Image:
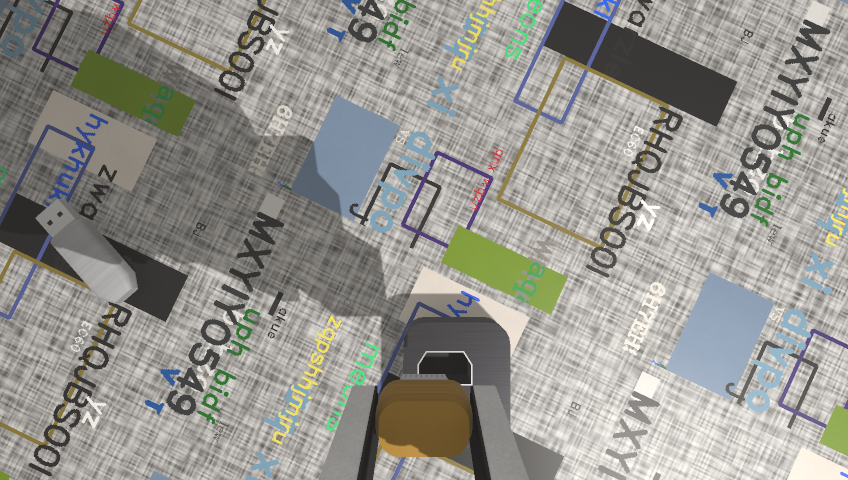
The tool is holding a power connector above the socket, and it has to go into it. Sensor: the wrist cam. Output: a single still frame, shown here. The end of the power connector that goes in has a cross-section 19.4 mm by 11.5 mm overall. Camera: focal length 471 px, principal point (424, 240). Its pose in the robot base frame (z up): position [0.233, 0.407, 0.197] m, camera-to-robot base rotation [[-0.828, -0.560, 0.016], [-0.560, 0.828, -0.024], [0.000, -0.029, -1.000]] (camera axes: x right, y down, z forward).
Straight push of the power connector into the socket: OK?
Not yet. Shift the power connector 8.0 mm right and 1.2 mm toward the top of the picture. Then push it straight in.

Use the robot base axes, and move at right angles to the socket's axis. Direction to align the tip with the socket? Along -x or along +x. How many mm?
5.9 mm -x

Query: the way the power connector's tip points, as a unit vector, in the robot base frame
[0.00, 0.00, -1.00]

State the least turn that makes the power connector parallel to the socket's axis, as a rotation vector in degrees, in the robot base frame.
[0, 0, 0]

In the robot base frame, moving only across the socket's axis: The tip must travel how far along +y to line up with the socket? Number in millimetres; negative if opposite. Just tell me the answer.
-5.5
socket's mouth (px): (445, 368)
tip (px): (424, 391)
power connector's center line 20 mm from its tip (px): (424, 412)
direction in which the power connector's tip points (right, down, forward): [0.00, 0.03, 1.00]
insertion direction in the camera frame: [0.00, 0.03, 1.00]
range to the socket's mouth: 18.6 cm

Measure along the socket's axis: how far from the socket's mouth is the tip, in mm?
Can't tell exactly when looking along the axis: roughly 16 to 35 mm. A side view would settle it.
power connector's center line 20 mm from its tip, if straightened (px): (424, 412)
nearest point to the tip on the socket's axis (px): (448, 388)
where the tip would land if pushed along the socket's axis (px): (423, 371)
